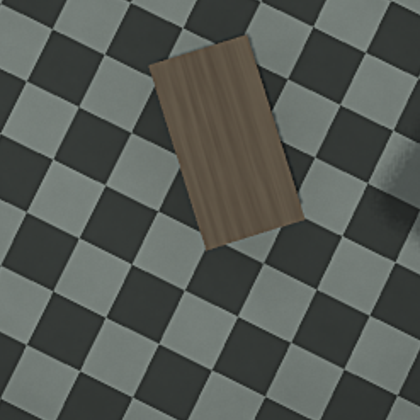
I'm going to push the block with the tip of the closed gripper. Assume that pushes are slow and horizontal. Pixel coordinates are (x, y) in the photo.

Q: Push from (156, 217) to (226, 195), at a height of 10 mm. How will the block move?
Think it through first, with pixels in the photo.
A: In the photo, it goes mostly right.
The center of mass is at (224, 141).
The push's line passes below the center of mass.
Pushing right, below the center of mass, turns it counterclockwise.
Answer: It slides, and turns counterclockwise by about 30° (seen from above).
